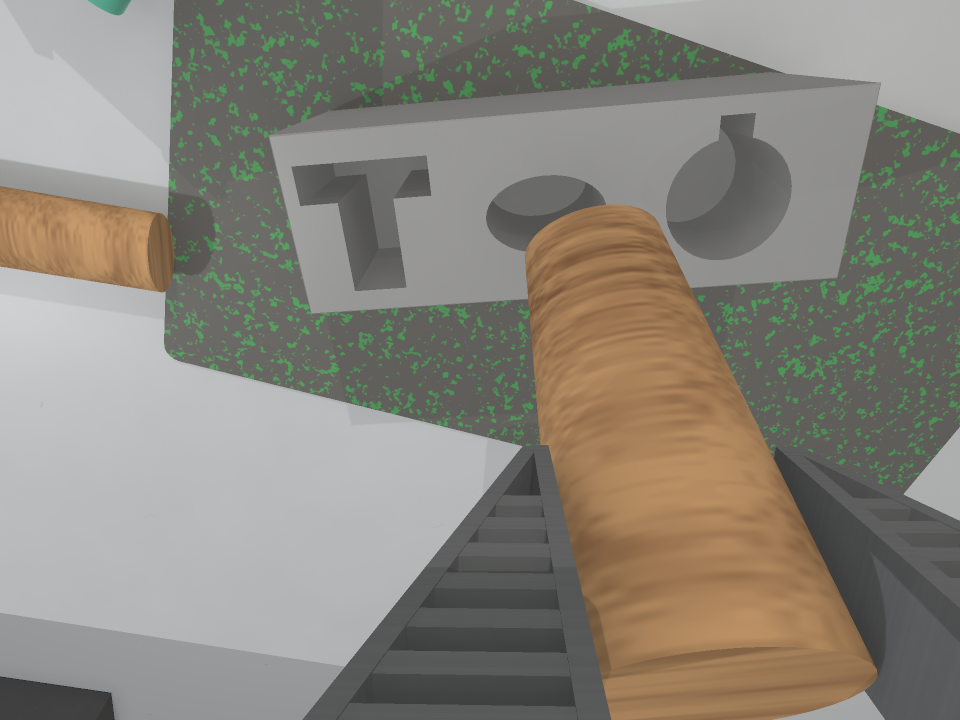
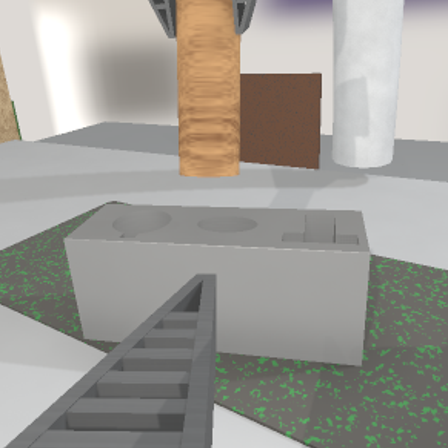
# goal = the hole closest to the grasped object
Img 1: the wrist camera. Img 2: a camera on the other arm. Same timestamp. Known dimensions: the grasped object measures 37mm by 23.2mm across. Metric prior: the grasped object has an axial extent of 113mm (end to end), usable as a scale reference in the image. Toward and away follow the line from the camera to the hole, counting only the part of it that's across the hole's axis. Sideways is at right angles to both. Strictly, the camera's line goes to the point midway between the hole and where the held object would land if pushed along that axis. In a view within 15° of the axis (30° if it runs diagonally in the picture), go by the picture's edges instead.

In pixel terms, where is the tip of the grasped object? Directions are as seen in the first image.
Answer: [591, 246]
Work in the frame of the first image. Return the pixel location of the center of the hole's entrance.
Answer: [546, 215]
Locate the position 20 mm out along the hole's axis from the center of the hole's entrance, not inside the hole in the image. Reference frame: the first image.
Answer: [551, 232]
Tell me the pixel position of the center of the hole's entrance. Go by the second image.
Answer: [227, 224]
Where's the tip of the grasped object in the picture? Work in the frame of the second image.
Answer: [209, 174]
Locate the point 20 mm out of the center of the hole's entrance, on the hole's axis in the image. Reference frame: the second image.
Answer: [225, 194]
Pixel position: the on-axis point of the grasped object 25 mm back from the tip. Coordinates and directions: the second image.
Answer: [209, 133]
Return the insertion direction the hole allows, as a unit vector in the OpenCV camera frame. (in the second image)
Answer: [0.06, 0.93, 0.37]
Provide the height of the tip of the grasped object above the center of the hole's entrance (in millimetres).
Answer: 32.5 mm
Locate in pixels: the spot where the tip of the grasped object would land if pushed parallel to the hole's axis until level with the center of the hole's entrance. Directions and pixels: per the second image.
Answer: [212, 222]
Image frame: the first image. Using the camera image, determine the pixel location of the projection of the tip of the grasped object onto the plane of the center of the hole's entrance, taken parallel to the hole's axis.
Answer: [576, 216]
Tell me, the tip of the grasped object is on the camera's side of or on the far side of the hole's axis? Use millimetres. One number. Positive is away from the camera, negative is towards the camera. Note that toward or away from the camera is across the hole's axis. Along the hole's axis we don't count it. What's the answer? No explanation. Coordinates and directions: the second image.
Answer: 3.2
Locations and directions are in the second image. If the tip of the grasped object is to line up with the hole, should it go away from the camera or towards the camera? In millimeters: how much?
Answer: towards, 3.2 mm
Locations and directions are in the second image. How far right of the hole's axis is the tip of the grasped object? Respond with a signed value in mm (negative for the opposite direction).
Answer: -9.2
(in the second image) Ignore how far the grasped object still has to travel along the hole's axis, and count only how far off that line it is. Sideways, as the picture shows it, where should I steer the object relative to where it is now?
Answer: Further right
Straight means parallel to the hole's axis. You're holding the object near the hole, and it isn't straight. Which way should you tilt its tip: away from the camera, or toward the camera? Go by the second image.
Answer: away
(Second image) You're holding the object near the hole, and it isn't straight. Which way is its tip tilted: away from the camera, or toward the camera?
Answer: toward
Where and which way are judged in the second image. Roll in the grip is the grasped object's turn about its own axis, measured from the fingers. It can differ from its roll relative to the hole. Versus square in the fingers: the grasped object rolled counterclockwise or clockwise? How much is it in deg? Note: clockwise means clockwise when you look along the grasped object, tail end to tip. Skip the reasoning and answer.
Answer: counterclockwise, 16 degrees
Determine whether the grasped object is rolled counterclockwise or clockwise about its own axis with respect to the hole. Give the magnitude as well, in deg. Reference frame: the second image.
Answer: counterclockwise, 12 degrees
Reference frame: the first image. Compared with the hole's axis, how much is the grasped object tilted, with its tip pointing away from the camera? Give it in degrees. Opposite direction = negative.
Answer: -10
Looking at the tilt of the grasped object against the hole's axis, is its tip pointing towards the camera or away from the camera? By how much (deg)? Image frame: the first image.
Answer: towards, 10 degrees
